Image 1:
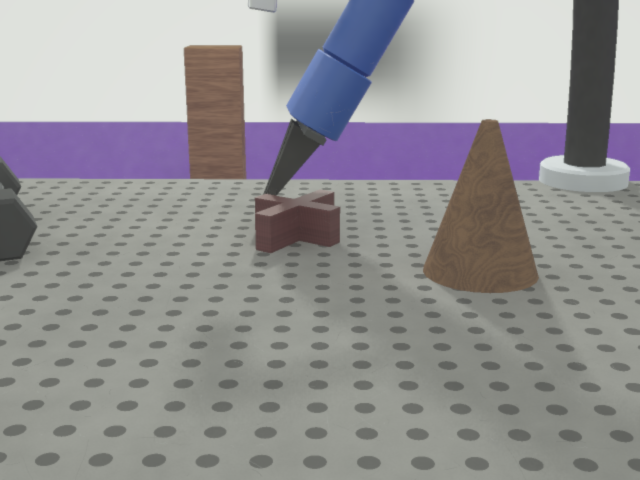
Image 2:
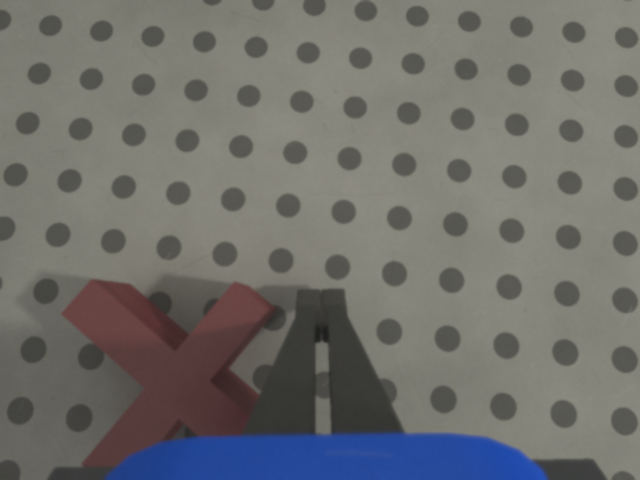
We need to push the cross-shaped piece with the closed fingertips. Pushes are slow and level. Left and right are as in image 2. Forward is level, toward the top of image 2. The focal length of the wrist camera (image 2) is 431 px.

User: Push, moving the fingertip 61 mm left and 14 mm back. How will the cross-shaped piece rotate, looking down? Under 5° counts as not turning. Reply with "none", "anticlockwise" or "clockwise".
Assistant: anticlockwise

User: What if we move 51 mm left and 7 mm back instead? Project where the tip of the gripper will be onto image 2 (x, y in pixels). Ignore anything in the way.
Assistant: (185, 314)
